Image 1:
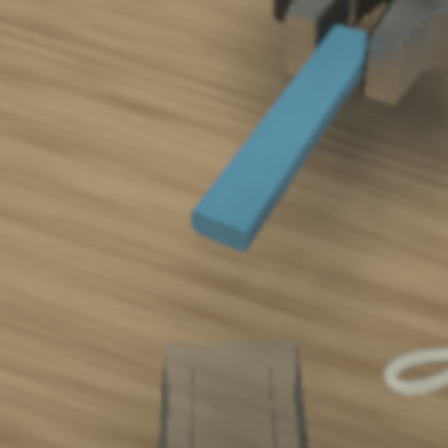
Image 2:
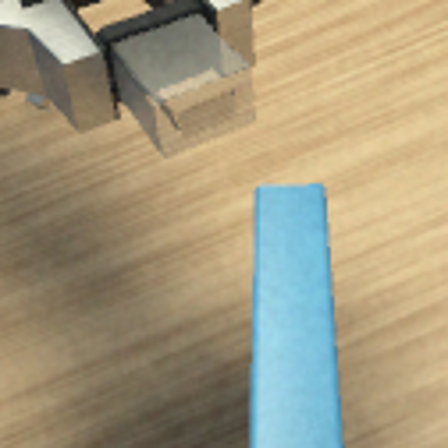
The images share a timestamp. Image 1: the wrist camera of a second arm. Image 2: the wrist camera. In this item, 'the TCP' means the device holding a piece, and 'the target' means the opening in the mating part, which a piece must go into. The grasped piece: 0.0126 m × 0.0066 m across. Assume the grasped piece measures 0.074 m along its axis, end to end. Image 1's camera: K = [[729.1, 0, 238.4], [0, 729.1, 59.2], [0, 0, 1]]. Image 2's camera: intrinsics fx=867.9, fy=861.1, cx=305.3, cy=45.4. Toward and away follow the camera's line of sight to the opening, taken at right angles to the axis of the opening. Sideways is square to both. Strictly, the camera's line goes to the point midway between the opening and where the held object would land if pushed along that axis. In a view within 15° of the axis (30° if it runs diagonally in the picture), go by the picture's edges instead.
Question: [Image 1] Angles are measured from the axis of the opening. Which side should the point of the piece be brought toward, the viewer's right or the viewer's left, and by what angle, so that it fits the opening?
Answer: The viewer's right, 30°
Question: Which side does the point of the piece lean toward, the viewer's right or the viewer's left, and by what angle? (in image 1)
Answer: The viewer's left, 30°
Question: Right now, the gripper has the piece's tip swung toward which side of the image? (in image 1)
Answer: Left
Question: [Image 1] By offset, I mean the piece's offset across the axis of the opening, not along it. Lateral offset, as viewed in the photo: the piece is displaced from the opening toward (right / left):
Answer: Left
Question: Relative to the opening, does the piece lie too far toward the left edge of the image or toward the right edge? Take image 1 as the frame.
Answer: It lies too far toward the left edge.
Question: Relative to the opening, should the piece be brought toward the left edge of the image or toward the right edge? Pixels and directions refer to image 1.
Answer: It should be brought toward the right edge.
